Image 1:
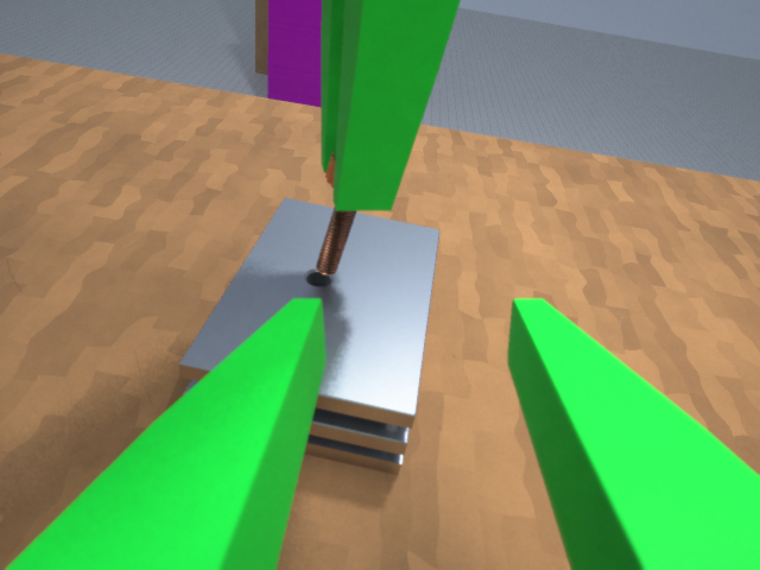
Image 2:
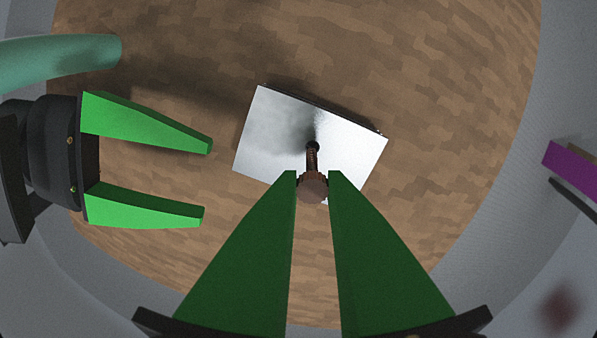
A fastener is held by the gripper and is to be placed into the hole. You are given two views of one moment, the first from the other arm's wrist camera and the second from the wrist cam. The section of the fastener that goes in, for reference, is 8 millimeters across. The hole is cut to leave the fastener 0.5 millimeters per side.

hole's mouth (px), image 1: (318, 277)
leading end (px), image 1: (325, 269)
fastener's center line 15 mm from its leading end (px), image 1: (336, 235)
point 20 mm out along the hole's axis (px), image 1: (322, 232)
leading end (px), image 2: (311, 152)
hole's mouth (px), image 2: (312, 147)
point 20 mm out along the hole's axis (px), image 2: (313, 157)
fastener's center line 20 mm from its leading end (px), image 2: (311, 168)
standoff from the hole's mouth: 4.3 mm
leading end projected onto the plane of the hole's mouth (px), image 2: (311, 150)
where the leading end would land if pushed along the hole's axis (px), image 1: (325, 278)
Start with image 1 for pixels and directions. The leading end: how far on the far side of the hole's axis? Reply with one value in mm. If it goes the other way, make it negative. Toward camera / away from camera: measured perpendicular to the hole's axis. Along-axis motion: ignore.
-0.3
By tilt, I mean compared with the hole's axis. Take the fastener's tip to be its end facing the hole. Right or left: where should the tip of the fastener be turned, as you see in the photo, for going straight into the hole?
right
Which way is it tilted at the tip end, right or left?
left
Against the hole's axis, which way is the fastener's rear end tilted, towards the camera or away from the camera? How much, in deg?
2° away
